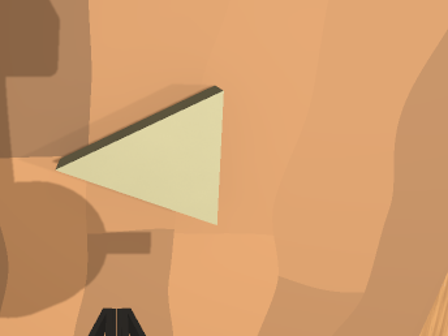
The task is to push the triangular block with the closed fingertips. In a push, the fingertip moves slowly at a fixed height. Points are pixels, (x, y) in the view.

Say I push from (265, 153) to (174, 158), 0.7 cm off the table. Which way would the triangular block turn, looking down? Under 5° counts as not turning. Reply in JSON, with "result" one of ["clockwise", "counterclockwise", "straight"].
{"result": "straight"}
